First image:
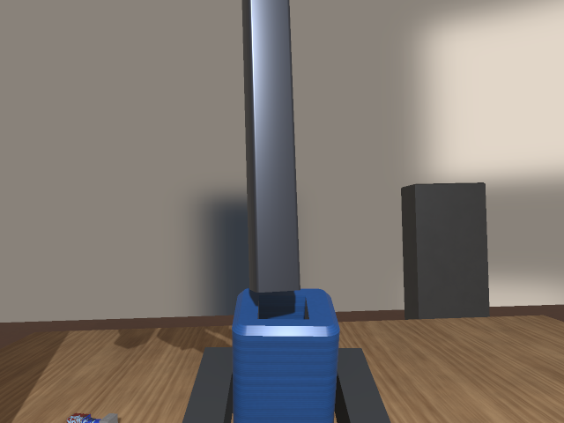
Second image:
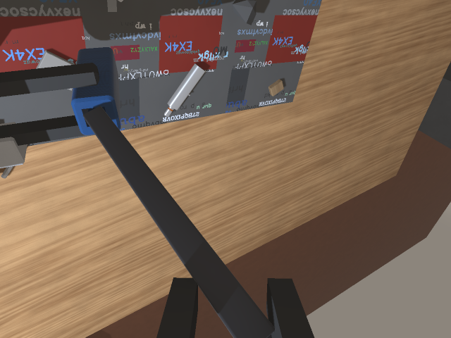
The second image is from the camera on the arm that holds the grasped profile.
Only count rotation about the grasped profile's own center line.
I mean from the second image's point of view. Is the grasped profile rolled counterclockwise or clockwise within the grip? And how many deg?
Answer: 13 degrees counterclockwise
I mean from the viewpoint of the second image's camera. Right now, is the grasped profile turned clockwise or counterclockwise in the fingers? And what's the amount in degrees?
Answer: 13 degrees counterclockwise
